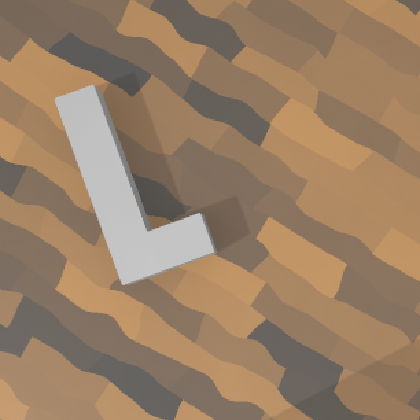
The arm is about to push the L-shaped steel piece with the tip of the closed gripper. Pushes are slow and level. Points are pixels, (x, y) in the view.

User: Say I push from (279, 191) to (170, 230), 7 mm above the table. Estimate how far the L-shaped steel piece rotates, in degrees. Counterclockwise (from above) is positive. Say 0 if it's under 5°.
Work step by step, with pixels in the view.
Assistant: In the view, it goes mostly left.
The center of mass is at (127, 199).
The push's line passes below the center of mass.
Pushing left, below the center of mass, turns it clockwise.
Answer: -17
